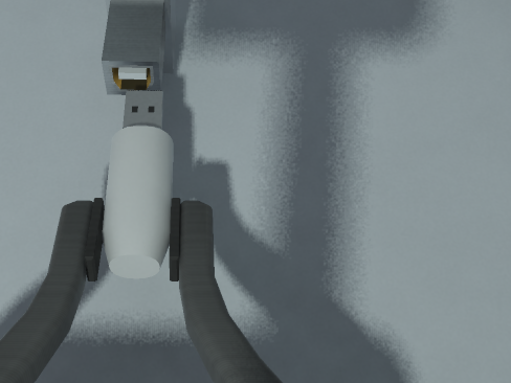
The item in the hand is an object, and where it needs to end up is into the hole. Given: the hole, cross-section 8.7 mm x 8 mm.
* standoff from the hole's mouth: 7 mm
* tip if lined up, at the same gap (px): (129, 102)
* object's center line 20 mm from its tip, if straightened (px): (138, 177)
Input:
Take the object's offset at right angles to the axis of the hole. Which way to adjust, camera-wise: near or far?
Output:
Far.
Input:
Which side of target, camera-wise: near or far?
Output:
Near.
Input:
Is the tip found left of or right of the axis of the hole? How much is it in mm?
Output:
3 mm right
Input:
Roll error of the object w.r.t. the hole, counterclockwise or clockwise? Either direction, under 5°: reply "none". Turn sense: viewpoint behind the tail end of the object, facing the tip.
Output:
none
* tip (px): (145, 101)
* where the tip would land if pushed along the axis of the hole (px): (147, 77)
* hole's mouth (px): (132, 78)
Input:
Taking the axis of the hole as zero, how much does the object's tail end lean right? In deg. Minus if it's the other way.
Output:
1
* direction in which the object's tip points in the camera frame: [0.00, -0.75, 0.66]
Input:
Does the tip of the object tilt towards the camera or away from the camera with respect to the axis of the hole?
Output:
away
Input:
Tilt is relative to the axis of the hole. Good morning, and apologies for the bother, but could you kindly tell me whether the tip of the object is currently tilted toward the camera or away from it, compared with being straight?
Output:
Away
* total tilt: 5°
